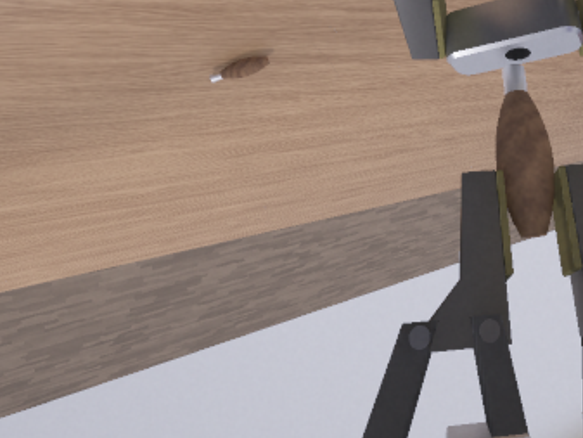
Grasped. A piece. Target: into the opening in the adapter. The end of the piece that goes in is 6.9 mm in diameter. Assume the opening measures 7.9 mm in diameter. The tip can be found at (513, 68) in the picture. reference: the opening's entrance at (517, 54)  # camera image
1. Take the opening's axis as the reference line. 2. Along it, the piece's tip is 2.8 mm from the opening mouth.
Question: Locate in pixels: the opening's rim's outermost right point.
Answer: (530, 52)
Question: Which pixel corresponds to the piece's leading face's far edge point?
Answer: (513, 73)
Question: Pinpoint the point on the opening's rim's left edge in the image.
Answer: (505, 55)
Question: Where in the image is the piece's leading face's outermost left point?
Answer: (502, 70)
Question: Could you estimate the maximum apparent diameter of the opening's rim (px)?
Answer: 26 px
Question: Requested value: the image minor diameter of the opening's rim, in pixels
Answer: 12 px
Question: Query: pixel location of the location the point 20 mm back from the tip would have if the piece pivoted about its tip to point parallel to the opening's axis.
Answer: (520, 130)
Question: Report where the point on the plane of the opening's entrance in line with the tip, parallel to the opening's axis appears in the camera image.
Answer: (512, 60)
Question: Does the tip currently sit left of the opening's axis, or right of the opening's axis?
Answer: Left
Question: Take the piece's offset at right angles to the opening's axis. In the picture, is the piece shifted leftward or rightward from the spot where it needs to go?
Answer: It's shifted leftward.
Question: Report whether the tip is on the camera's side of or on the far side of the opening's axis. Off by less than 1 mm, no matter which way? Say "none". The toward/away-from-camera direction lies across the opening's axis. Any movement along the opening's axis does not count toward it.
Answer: Far side
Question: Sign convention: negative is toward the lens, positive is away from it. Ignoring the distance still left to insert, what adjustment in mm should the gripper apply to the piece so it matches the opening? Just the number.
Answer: -3.9
